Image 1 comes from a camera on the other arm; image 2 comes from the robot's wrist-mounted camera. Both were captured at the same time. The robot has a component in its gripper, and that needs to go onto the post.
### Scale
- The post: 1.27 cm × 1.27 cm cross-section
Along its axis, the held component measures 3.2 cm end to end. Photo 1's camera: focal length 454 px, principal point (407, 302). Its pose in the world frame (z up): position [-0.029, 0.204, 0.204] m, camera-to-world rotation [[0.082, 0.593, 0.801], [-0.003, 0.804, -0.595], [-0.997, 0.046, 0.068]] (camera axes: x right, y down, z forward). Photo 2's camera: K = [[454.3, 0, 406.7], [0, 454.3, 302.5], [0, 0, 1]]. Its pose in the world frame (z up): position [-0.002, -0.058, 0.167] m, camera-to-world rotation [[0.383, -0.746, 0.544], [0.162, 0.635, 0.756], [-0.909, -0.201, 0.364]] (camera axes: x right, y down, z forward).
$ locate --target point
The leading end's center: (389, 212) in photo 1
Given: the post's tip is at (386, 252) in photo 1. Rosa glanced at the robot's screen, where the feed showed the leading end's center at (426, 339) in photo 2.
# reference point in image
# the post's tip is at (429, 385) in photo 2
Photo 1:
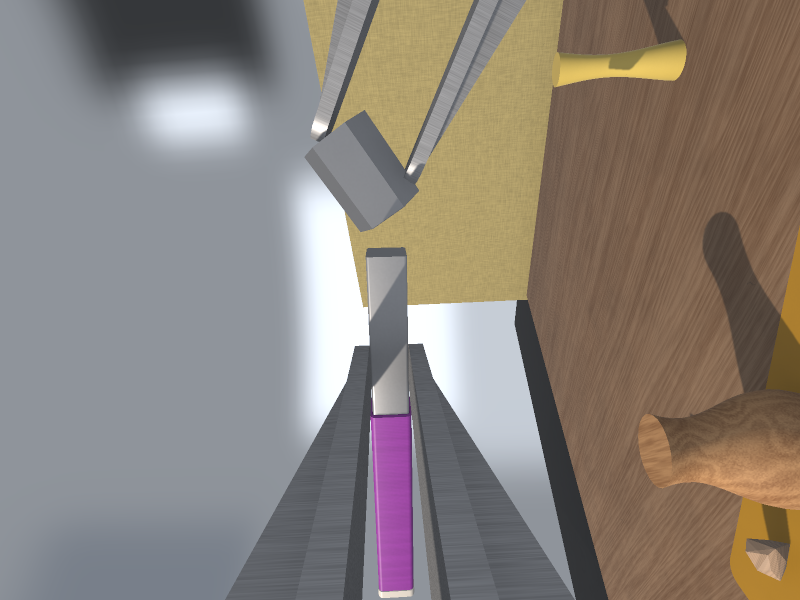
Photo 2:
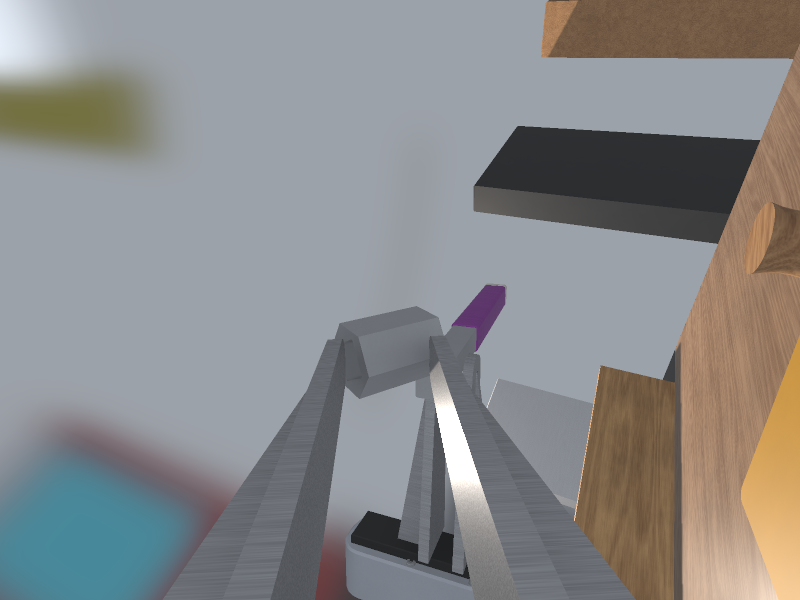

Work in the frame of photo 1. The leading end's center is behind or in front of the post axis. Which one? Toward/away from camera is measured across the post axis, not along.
behind

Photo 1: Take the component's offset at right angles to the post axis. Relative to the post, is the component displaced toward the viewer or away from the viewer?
Away from the viewer

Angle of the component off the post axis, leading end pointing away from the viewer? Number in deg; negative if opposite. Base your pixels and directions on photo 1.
0

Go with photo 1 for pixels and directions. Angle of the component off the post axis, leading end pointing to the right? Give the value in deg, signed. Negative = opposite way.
34

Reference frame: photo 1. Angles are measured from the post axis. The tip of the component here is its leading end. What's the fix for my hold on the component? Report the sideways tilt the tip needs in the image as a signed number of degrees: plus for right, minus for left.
-34°

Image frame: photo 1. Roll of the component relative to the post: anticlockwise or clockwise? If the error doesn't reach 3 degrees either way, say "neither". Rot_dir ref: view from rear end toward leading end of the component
anticlockwise

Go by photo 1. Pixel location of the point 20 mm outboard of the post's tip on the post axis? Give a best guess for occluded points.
(384, 187)

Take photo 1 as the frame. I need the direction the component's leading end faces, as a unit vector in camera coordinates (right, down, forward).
[0.57, 0.76, 0.30]

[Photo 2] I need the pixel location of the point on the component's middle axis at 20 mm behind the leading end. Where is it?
(380, 352)

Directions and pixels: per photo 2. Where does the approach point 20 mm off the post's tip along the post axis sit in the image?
(412, 409)

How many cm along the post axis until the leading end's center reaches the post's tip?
0.91 cm

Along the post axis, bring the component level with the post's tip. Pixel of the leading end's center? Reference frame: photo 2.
(434, 331)

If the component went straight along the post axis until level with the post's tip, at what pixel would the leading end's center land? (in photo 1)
(390, 236)
